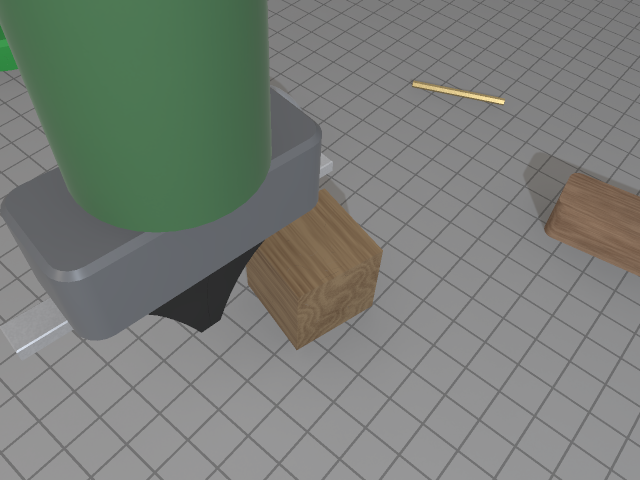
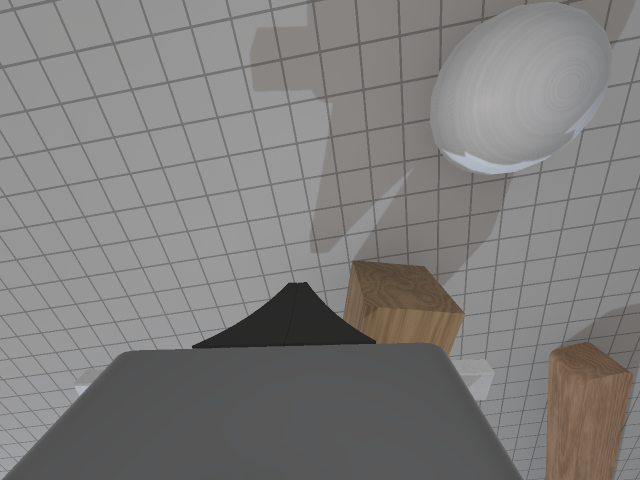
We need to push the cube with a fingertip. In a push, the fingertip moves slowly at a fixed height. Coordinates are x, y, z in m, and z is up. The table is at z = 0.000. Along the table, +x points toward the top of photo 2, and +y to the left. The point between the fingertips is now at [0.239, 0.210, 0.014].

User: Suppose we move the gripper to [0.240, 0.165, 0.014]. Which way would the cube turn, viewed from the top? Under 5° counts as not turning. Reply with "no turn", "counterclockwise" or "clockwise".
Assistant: clockwise

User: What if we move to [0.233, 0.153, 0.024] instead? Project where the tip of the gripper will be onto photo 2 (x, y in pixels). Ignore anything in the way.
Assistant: [406, 310]

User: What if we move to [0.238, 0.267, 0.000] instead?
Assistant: [204, 278]

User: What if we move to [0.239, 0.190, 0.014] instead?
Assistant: [334, 290]

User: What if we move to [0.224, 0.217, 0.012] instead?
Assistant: [287, 310]
